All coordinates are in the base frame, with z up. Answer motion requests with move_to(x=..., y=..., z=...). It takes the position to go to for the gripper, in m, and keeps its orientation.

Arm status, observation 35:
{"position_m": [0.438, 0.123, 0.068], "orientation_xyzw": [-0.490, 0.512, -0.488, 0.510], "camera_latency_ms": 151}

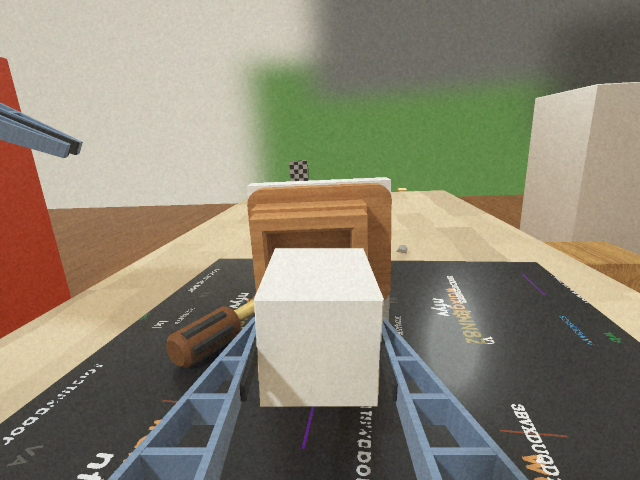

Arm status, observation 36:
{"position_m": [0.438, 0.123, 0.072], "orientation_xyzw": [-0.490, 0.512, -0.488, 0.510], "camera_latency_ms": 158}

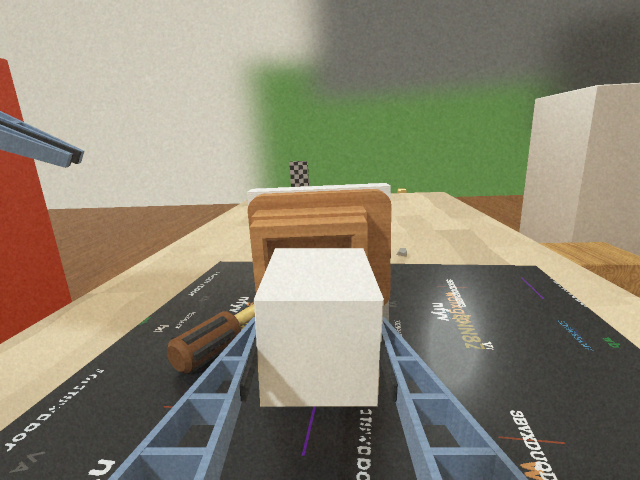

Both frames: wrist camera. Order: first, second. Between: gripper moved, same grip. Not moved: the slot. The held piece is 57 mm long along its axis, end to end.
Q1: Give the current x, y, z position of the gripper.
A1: [0.438, 0.123, 0.072]
